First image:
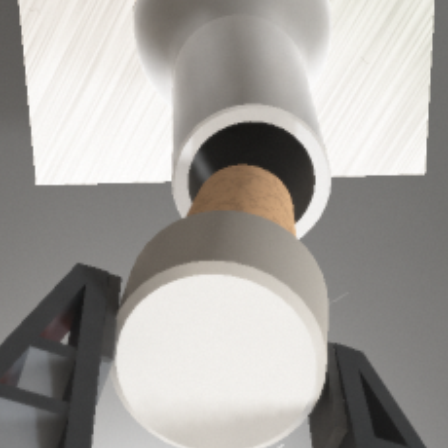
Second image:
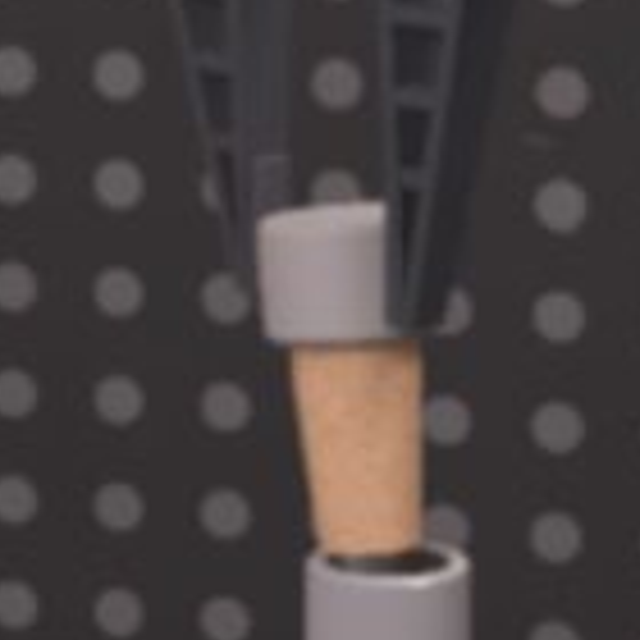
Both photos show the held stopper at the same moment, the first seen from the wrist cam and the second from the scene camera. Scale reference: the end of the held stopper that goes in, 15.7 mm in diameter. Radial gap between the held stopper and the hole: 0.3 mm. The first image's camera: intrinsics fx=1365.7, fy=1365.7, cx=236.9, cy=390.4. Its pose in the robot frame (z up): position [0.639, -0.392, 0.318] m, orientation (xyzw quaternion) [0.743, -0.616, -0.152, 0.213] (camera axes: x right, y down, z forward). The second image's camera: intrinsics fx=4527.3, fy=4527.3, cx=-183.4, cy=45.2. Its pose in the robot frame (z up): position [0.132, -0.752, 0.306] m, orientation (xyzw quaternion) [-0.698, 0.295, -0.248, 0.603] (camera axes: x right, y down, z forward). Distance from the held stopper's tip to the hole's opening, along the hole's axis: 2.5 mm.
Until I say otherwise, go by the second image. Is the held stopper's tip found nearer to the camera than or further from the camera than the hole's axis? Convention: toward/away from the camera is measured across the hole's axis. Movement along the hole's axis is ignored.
Nearer
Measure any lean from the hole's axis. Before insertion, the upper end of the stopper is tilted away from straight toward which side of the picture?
Left
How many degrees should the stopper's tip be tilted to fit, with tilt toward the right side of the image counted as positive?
-5°
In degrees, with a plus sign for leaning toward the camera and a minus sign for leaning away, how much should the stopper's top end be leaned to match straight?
+4°
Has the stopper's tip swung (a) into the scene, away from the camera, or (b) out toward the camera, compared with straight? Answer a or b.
b
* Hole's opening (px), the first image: [251, 182]
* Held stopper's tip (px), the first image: [243, 211]
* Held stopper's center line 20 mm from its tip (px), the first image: [232, 276]
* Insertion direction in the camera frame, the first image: [-0.04, -0.50, 0.86]
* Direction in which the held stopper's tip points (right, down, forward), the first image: [0.07, -0.48, 0.87]
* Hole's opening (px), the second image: [388, 560]
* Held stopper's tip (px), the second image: [370, 544]
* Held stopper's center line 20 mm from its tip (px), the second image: [357, 387]
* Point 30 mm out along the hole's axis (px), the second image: [390, 327]
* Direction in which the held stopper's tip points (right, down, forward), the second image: [0.09, 0.99, 0.07]
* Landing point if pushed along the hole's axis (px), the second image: [370, 564]
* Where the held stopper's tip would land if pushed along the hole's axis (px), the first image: [243, 204]
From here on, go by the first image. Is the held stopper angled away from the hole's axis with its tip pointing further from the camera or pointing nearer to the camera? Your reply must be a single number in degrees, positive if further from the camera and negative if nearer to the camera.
2
